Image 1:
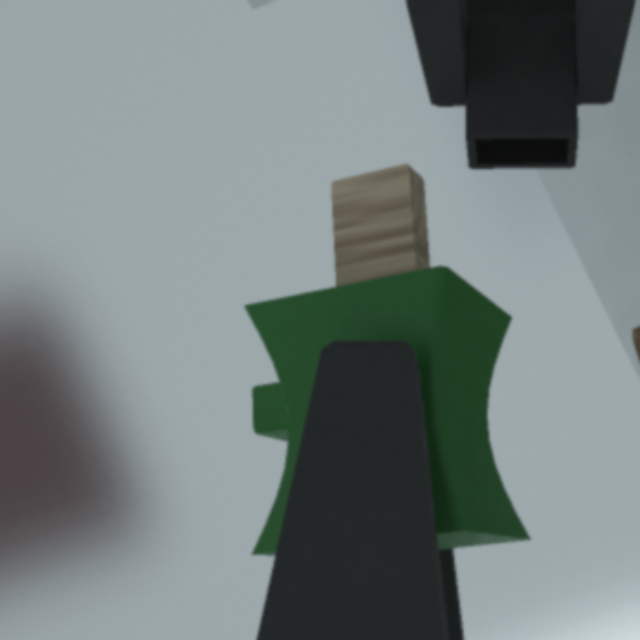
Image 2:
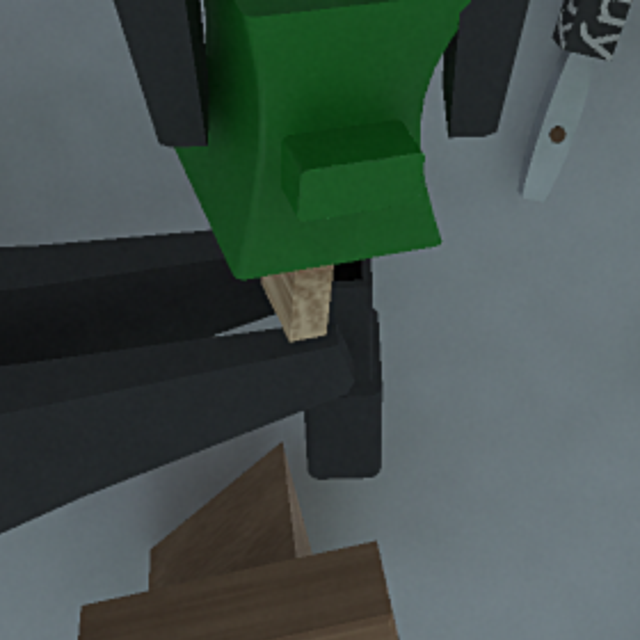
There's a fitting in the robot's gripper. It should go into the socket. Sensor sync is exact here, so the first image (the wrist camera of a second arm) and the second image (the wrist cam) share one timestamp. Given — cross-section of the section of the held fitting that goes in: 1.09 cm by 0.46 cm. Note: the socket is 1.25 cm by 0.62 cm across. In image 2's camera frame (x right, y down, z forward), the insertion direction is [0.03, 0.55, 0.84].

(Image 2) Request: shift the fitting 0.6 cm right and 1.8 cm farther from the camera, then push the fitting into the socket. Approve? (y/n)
No. Swing the fitting's back end 6° left and 4° closer to the camera, pivoting on its tip. Roll it 19° clockwise, as seen from its back end. Then make that move, and push it straight in.

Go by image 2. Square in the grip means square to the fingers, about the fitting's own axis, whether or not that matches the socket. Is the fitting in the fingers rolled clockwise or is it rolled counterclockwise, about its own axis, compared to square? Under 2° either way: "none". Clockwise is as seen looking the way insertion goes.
counterclockwise
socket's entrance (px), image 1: x=521, y=151
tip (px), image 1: x=377, y=178
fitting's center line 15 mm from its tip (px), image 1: x=384, y=290
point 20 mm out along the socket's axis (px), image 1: x=522, y=286
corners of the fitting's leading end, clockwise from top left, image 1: x=333, y=180, x=407, y=163, x=421, y=176, x=349, y=193
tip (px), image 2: x=293, y=310
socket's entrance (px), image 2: x=338, y=247
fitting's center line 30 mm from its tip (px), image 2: x=310, y=91
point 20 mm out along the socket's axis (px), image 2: x=335, y=125
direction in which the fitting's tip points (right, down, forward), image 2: [-0.08, 0.61, 0.79]
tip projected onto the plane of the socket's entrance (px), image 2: x=295, y=352
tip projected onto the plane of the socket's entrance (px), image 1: x=379, y=127

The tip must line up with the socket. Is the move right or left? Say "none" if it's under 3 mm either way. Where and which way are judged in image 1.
right

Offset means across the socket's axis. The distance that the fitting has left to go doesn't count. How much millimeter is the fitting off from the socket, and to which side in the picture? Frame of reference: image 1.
19 mm to the left
